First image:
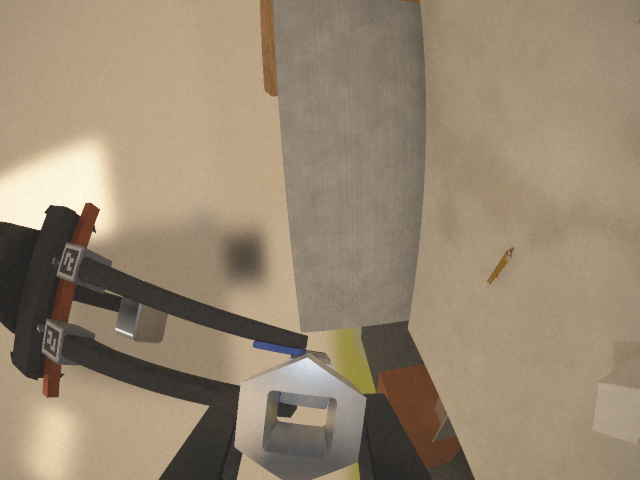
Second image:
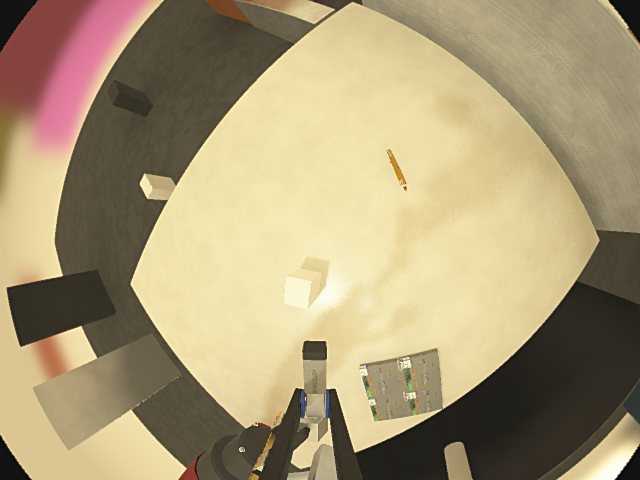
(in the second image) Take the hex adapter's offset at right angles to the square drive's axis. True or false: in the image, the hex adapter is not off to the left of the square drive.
False
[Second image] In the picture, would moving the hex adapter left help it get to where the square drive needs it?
No
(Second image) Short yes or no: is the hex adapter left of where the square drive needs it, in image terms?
Yes
